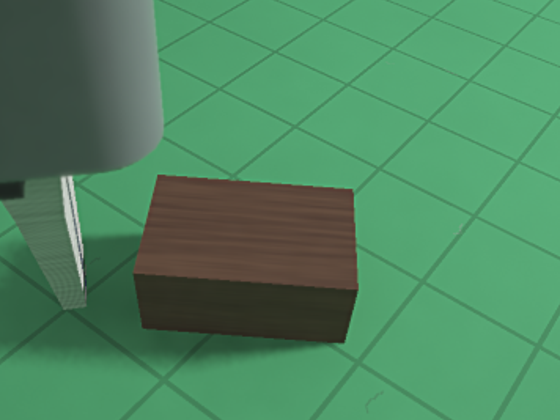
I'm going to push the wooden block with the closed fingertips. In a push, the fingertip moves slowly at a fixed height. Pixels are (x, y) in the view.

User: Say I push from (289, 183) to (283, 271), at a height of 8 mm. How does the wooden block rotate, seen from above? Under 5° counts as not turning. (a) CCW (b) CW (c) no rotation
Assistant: b
